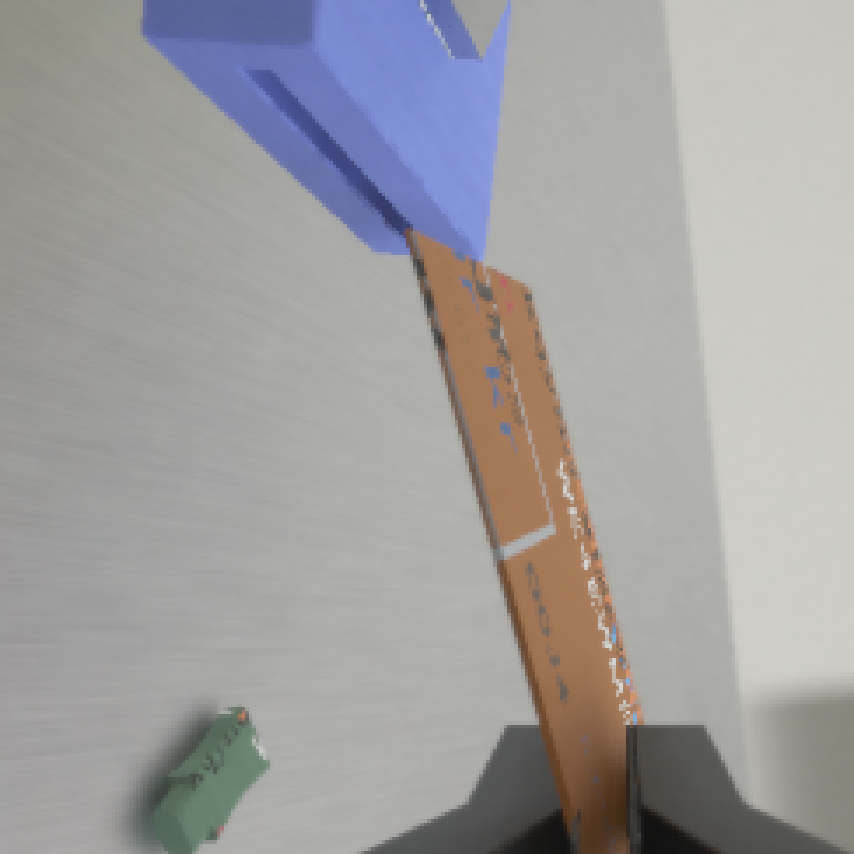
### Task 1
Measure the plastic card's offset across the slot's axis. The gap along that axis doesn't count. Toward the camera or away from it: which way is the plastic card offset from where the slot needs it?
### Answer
Toward
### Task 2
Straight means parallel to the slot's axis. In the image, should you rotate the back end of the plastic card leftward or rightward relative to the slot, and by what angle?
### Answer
Leftward, 22°
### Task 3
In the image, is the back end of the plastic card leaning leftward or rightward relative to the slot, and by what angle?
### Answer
Rightward, 22°
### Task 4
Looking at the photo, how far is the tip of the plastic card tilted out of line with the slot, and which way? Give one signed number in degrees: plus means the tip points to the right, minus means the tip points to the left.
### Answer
-22°
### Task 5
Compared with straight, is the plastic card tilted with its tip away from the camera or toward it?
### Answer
It's tilted with its tip toward the camera.
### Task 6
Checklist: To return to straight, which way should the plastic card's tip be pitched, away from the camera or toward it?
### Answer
The tip should be pitched 2° away from the camera.
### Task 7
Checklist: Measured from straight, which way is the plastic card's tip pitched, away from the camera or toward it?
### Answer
The tip is pitched 2° toward the camera.
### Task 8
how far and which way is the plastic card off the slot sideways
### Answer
13.9 mm right
